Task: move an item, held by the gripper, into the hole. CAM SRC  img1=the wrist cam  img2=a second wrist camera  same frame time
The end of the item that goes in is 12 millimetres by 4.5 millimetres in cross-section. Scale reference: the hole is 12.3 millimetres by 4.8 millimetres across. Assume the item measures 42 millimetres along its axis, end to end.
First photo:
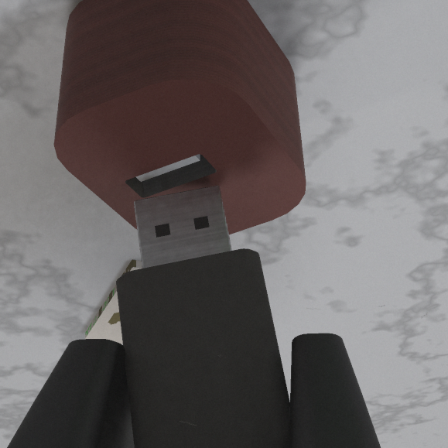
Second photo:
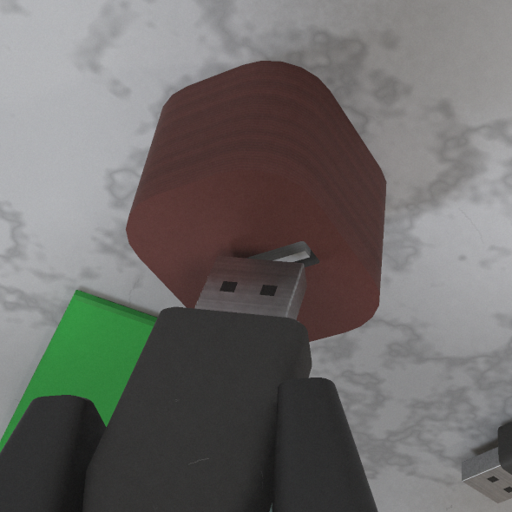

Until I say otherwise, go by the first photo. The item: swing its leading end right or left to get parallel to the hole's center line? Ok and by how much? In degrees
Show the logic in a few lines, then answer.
Leading end at (178, 199)
30 mm back along its center line: (211, 401)
If it were straight, that would be at (179, 398)
The difference has a component of 32.6 px right
At about 8.27 px/mm, that's 32.6 / 8.27 = 3.9 mm
Its rear end leans asin(3.9 / 30) = 7° that way, so its leading end points left
=> Right, 7°
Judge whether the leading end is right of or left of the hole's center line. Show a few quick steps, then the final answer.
Leading end at (178, 199), hole at (170, 176)
Gap along the axis ≈ 2.9 mm
Pushed straight in, it lands at (178, 183)
Its miss has a component of 7.8 px right
Scale that way ≈ 7.16 px/mm
Offset = 7.8 / 7.16 = 1.1 mm
=> Right
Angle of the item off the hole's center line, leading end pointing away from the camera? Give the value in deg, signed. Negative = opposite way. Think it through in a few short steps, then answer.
If it were straight, the item would be seen about 54° from end-on
It's seen about 58° from end-on
Its rear end leans 58 - 54 = 4° away from the camera, so its leading end points toward the camera
=> -4
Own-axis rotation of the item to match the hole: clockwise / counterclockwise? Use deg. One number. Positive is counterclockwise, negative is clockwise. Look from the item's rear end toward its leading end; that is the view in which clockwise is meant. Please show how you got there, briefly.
Across its leading end, its midline runs from (135, 208) to (220, 192)
Matched to the hole, that would run from (142, 215) to (215, 184)
So it's rolled about 23° clockwise
=> 23
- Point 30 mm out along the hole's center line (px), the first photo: (169, 371)
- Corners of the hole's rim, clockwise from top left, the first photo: (123, 181), (200, 153), (217, 171), (142, 198)
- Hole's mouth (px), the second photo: (272, 263)
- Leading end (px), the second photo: (262, 270)
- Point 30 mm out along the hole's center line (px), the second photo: (241, 458)
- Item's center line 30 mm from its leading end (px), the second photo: (192, 457)
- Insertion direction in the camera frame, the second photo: [0.05, -0.71, 0.71]
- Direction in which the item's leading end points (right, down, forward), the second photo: [0.18, -0.64, 0.75]
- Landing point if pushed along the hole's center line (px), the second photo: (265, 254)
